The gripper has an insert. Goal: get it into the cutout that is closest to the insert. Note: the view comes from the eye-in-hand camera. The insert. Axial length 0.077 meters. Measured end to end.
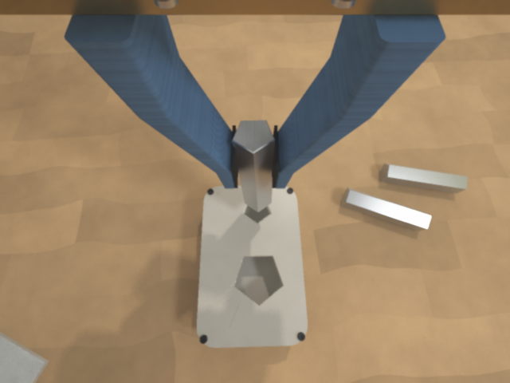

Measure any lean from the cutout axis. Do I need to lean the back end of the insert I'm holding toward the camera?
Yes.
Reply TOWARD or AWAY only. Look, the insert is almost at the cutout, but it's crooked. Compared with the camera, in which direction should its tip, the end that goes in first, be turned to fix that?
AWAY
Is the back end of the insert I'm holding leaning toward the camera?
No.
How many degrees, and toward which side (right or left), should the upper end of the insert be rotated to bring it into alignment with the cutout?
4° to the right
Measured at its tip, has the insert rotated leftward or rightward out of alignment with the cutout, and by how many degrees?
Rightward, 4°
